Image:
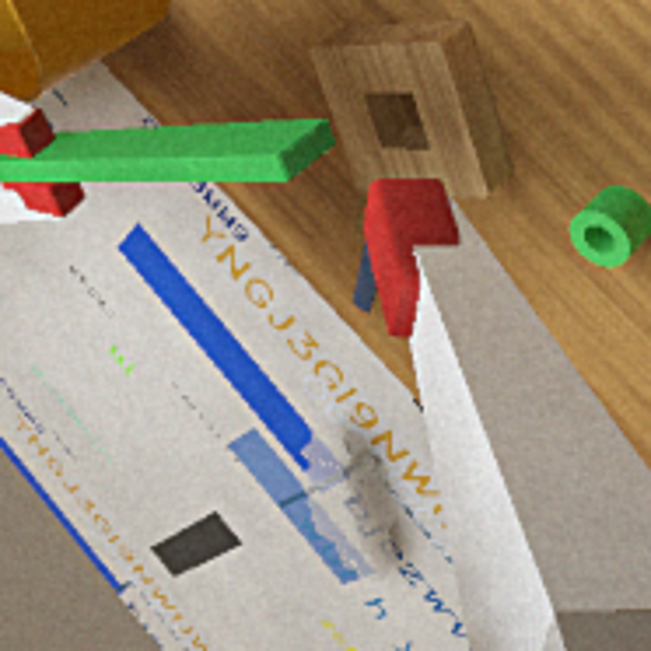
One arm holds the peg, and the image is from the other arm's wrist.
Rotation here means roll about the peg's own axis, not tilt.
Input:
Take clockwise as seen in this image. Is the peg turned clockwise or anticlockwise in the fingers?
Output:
clockwise
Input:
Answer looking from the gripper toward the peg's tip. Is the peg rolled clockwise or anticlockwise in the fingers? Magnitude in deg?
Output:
7° anticlockwise
